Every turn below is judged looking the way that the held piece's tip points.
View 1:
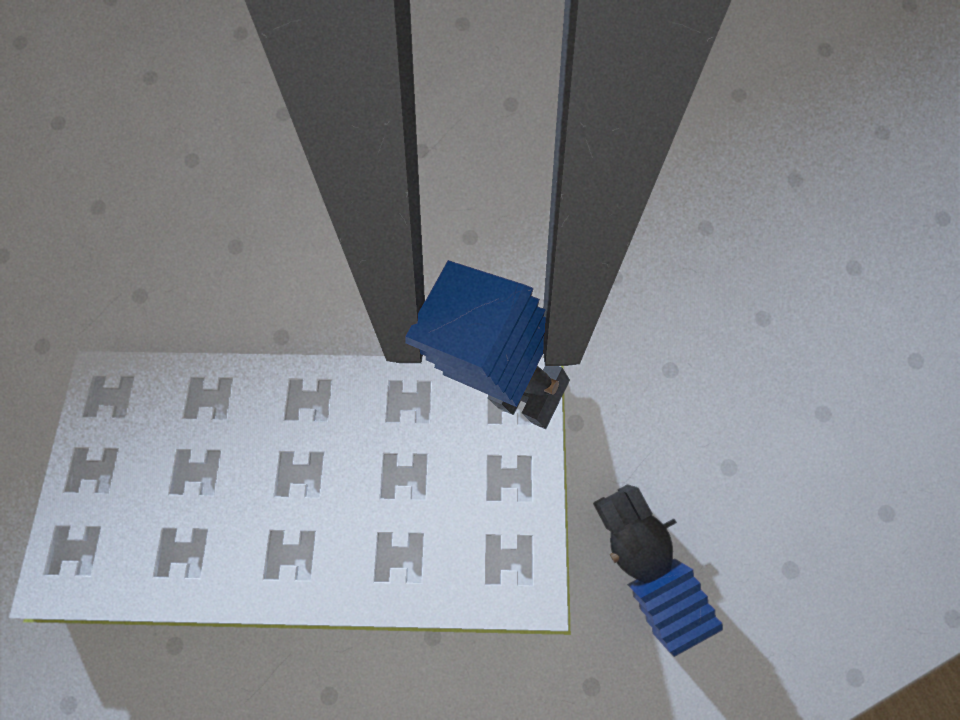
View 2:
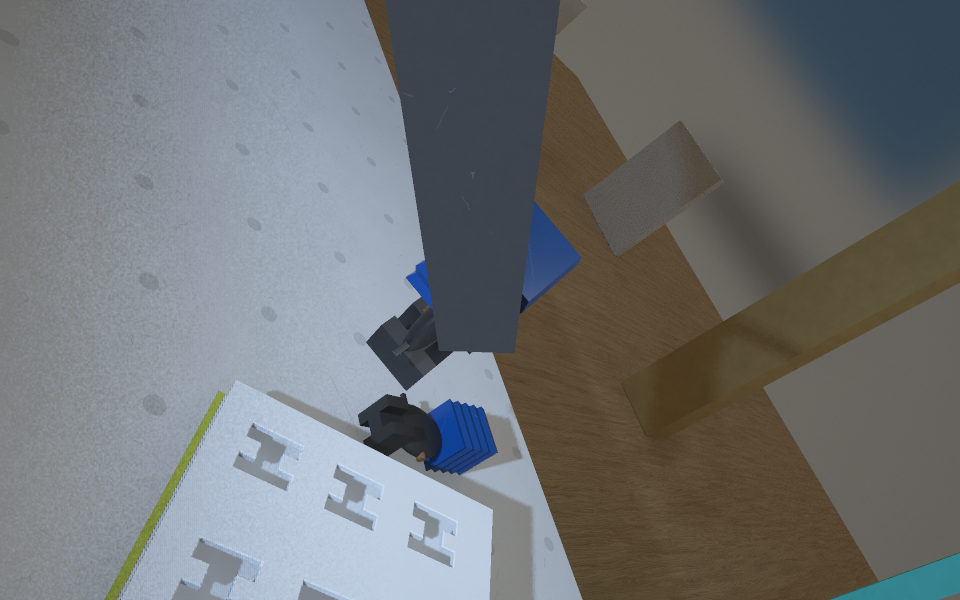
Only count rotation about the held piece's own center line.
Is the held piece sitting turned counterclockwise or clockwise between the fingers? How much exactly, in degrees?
Clockwise, 28°

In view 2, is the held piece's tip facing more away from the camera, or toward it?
Away

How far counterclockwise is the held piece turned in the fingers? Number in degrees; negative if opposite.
-28
